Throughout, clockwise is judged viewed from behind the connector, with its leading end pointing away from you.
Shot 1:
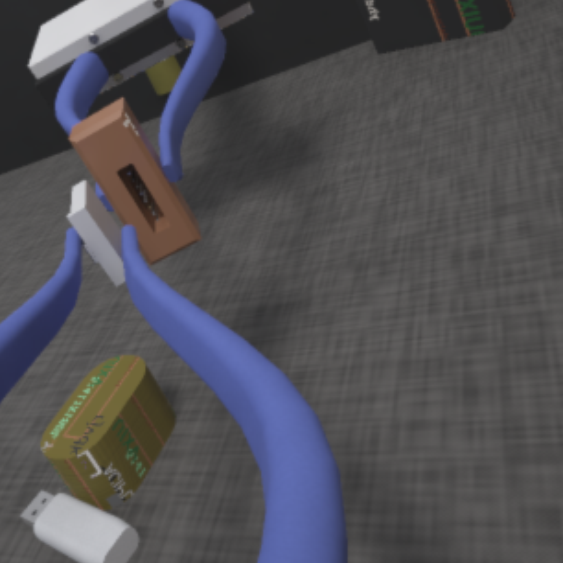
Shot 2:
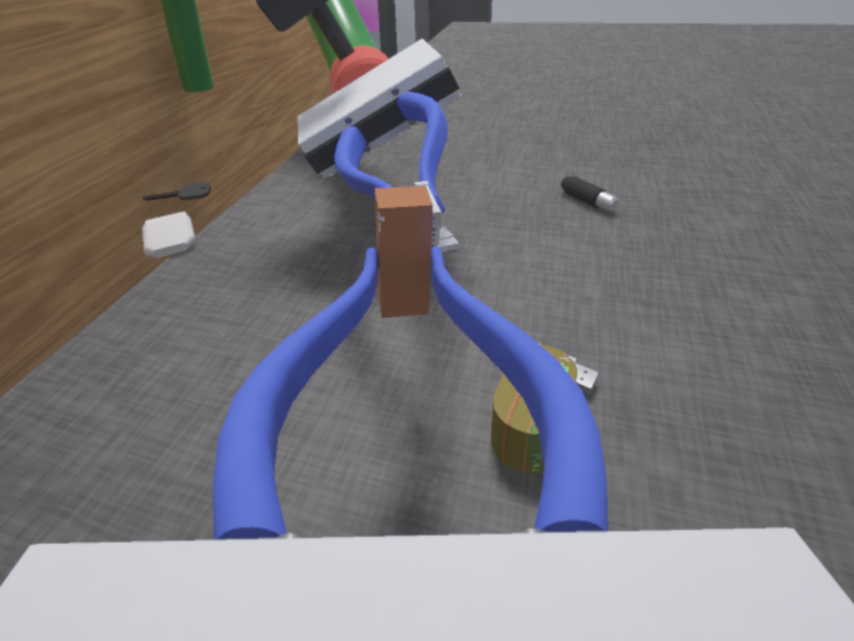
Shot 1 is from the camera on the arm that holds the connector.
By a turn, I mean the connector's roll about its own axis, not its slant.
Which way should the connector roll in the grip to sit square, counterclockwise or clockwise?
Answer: Clockwise
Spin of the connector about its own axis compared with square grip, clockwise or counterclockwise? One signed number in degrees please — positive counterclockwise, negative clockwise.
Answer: 30
